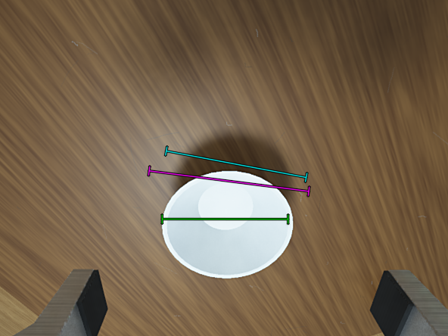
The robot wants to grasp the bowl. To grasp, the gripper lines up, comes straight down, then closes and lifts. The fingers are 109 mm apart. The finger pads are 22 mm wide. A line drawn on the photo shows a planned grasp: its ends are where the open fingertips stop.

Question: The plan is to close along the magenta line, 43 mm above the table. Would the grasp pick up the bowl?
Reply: No.
